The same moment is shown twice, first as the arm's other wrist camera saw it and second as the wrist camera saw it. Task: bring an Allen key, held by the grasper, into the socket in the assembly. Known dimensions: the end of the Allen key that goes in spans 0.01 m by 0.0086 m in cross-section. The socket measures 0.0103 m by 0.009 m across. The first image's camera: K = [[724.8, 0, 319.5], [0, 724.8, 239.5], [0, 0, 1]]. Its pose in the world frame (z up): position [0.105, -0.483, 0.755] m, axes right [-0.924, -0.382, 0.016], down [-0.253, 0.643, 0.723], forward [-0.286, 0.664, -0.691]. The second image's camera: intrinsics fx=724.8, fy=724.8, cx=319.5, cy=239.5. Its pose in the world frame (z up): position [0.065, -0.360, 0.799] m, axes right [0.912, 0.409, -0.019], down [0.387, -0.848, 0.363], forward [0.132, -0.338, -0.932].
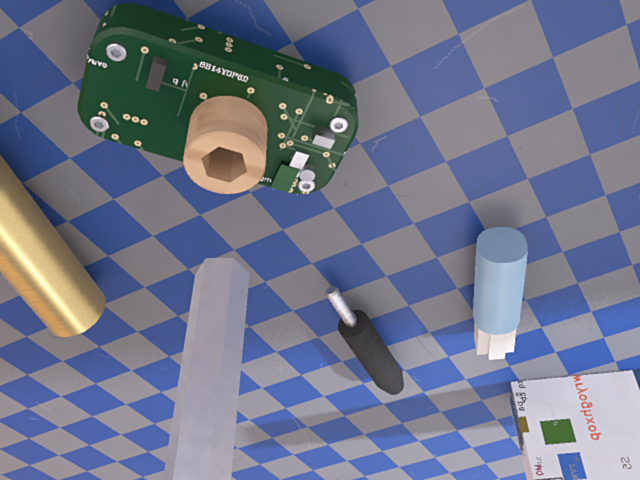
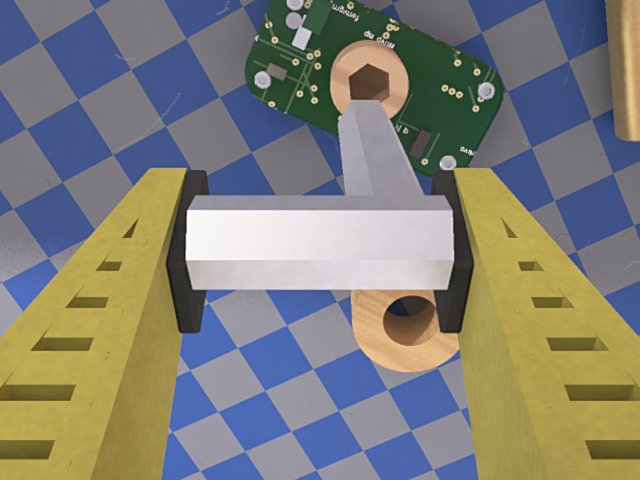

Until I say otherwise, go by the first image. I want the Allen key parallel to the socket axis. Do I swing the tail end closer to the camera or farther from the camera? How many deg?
closer, 1°

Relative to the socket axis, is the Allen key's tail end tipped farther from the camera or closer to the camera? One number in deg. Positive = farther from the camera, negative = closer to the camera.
+1

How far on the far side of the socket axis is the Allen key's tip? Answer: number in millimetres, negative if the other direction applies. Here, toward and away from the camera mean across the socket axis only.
-1.9

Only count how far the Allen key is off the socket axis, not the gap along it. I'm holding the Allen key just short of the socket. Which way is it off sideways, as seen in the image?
Right.

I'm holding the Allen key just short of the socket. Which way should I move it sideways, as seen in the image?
Left.

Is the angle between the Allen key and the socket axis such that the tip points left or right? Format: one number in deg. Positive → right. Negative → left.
+1

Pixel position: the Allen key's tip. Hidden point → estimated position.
[222, 271]

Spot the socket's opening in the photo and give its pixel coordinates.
[224, 165]

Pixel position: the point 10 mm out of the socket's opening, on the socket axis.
[220, 196]

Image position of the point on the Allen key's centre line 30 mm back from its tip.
[204, 418]

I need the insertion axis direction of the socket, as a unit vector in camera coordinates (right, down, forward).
[-0.02, -0.72, 0.69]

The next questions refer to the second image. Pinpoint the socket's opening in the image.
[369, 86]

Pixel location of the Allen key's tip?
[364, 123]

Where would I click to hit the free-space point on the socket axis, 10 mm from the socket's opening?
[371, 94]

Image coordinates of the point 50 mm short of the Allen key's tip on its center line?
[388, 208]

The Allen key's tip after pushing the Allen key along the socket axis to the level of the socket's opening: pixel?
[359, 93]

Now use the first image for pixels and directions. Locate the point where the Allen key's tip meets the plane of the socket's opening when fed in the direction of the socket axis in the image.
[234, 159]

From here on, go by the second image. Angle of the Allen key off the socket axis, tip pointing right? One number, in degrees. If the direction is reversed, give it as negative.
-1
